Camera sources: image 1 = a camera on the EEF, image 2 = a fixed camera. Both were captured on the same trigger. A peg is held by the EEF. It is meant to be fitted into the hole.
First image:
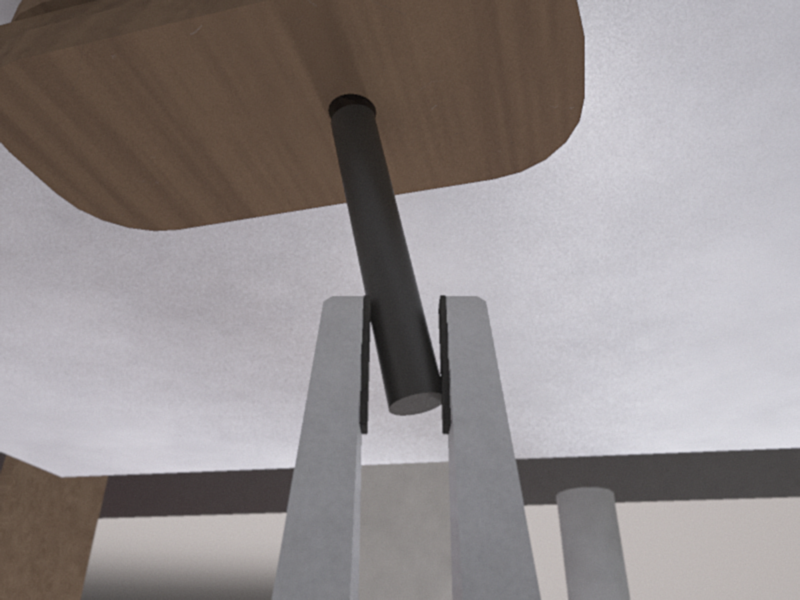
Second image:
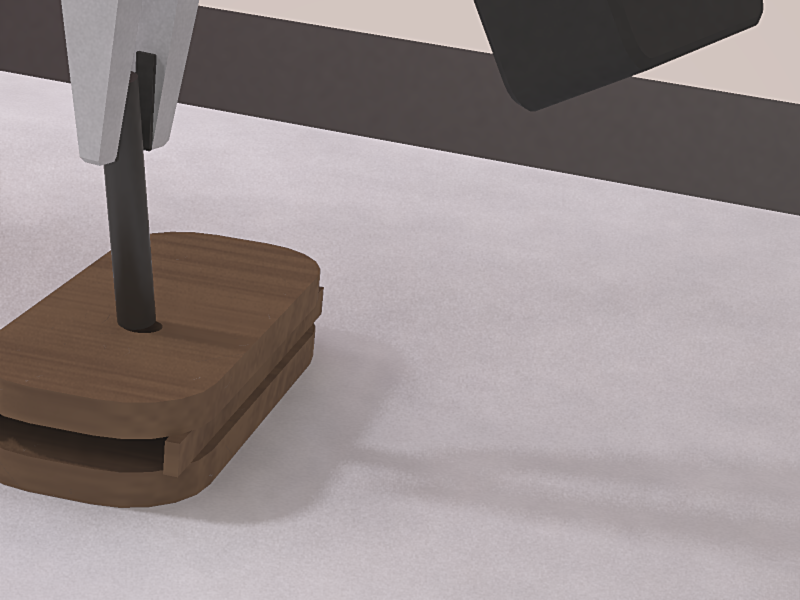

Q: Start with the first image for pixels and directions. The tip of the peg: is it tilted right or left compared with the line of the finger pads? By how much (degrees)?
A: 11 degrees left
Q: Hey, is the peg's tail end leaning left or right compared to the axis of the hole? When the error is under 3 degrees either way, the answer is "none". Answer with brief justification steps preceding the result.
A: Tip at x=353, y=121
50 mm back along its center line: x=409, y=369
If it were straight, that would be at x=340, y=375
The difference has a component of 68.1 px right
At about 6.89 px/mm, that's 68.1 / 6.89 = 9.9 mm
Its tail end leans asin(9.9 / 50) = 11° that way, so its tip points left
Answer: right
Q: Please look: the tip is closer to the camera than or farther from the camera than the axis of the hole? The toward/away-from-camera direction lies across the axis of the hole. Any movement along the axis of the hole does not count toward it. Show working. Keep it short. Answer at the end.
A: The first image: tip at x=353, y=121, hole at x=352, y=112
The second image: tip at x=136, y=320, hole at x=141, y=325
Let g be the gap along the axis, d the offset away from the first image's camera, and s the offset to the right in the first image
s ≈ 0.2 mm
In the first image it looks 1.7 mm out along the axis: 0.7 g + 0.71 d = 1.7
In the second image it looks -1.2 mm across the axis (right is positive): -0.76 d - 0.64 s = -1.2
Solving: g = 1.0 mm, d = 1.4 mm
Answer: farther
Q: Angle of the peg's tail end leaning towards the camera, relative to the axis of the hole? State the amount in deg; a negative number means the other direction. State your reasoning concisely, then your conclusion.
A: If it were straight, the peg would be seen about 45° from end-on
It's seen about 45° from end-on
Its tail end leans 45 - 45 = 0°
Answer: 0
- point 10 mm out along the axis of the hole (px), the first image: x=350, y=153
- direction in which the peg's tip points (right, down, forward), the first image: [-0.20, -0.85, 0.48]
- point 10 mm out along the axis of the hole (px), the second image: x=144, y=281
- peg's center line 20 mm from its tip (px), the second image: x=129, y=236
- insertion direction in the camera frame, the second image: [-0.10, 0.94, 0.33]
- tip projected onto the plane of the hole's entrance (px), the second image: x=136, y=324
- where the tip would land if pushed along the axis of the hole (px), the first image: x=353, y=117
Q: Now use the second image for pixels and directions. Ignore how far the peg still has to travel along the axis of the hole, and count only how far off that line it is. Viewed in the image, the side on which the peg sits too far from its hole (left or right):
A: Left
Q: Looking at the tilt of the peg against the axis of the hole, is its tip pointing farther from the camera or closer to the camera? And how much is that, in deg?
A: 9 degrees farther
